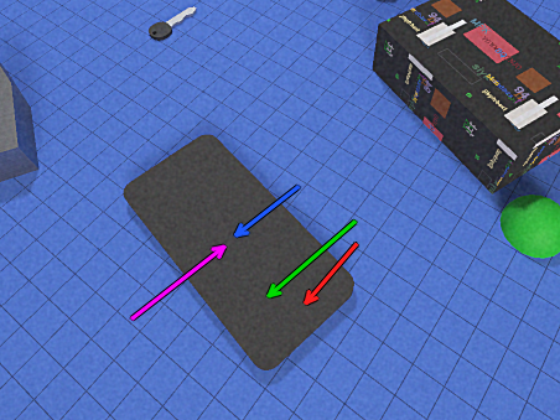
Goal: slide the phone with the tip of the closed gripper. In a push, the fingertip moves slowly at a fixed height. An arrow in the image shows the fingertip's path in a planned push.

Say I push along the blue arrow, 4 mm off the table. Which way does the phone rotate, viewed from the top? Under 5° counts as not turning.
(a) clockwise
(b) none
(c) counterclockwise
b
